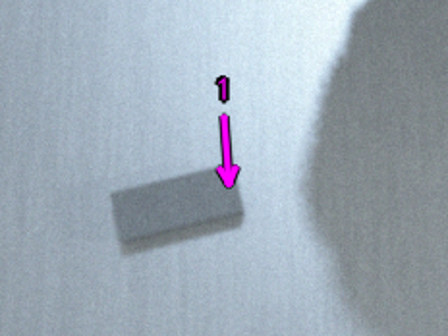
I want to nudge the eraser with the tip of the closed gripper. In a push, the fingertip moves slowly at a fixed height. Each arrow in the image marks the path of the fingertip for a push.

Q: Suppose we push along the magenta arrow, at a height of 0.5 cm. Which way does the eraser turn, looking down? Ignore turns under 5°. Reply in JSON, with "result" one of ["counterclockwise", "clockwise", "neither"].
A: {"result": "clockwise"}
